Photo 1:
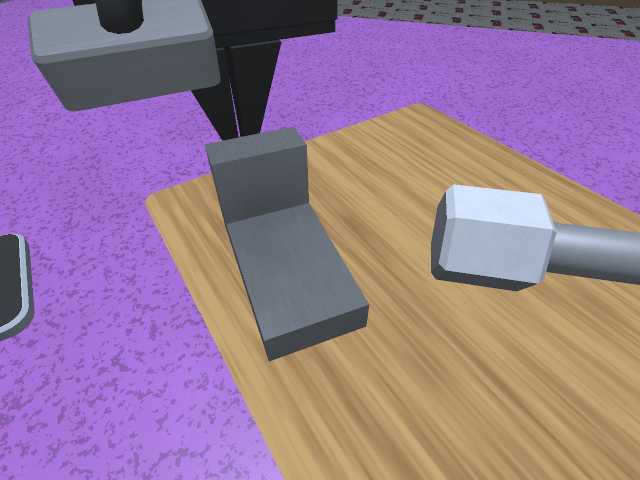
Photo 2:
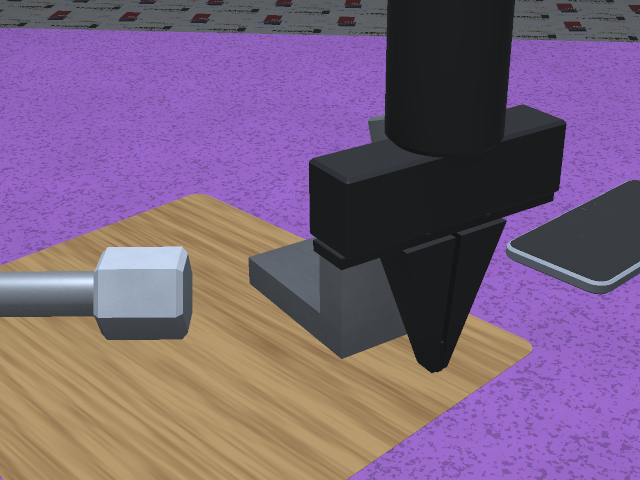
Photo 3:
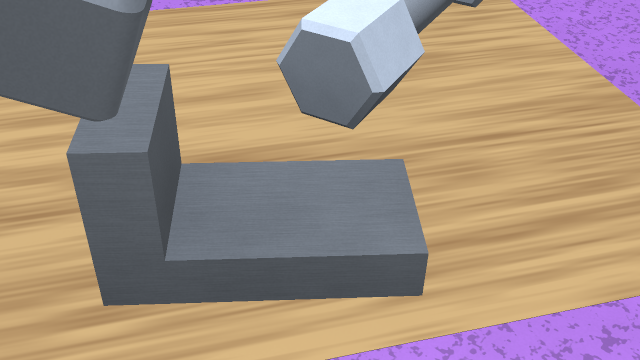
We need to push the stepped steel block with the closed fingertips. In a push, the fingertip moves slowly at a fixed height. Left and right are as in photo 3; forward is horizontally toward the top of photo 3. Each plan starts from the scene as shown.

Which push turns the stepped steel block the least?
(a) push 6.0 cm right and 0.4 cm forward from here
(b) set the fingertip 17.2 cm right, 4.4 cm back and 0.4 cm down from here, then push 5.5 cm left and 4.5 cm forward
(a)
